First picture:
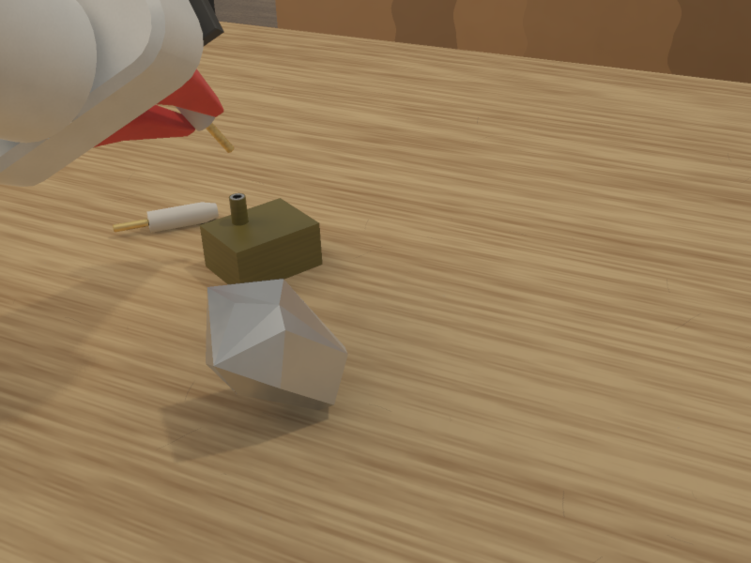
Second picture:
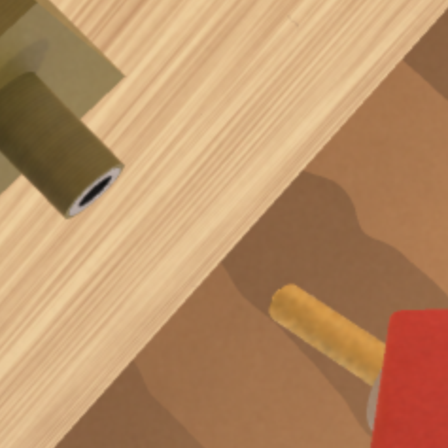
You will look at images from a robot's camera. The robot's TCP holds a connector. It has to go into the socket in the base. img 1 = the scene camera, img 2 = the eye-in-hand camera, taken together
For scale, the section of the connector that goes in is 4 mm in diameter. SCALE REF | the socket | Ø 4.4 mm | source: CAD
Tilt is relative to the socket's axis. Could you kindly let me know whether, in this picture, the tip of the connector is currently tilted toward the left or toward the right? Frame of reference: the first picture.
The tip is tilted toward the right.
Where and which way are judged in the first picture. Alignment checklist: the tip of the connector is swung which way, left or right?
right
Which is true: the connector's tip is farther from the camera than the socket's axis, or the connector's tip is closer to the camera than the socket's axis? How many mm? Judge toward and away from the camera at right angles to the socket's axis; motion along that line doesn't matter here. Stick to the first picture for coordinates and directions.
farther, 6.0 mm
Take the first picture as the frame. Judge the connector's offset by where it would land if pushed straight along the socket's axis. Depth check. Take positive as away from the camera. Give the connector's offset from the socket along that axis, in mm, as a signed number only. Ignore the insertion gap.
+6.0
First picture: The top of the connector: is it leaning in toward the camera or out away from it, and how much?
In toward the camera, 4 degrees
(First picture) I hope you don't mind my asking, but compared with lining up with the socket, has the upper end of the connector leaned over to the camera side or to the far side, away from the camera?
Camera side
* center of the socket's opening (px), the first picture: (237, 196)
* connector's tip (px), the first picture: (231, 150)
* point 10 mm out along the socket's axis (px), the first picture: (234, 177)
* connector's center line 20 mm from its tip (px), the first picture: (203, 119)
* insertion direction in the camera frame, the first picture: [0.04, 0.86, 0.51]
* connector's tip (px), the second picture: (280, 299)
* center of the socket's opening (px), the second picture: (94, 191)
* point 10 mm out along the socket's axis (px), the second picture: (164, 262)
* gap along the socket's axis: 20.6 mm
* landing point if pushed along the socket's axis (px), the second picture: (139, 156)
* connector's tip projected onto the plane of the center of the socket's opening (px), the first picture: (236, 191)
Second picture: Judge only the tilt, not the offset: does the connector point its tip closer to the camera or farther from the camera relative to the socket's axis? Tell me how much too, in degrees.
farther, 32 deg
